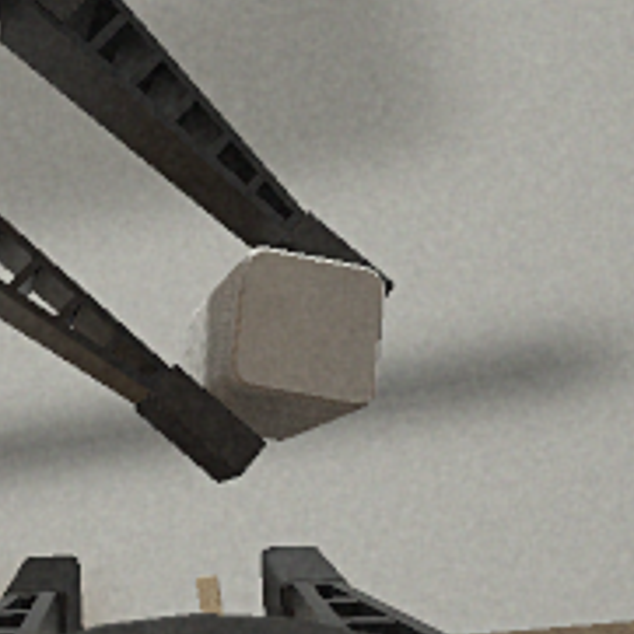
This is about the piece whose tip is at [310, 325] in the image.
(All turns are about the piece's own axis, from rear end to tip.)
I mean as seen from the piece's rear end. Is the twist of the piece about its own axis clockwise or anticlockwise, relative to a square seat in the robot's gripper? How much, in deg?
31.7 deg clockwise
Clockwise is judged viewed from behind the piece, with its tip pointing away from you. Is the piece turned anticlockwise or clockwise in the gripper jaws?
Clockwise
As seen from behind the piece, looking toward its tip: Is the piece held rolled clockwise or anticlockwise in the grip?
Clockwise
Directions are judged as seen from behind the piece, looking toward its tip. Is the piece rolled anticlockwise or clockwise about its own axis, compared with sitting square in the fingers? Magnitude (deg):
31.7 deg clockwise
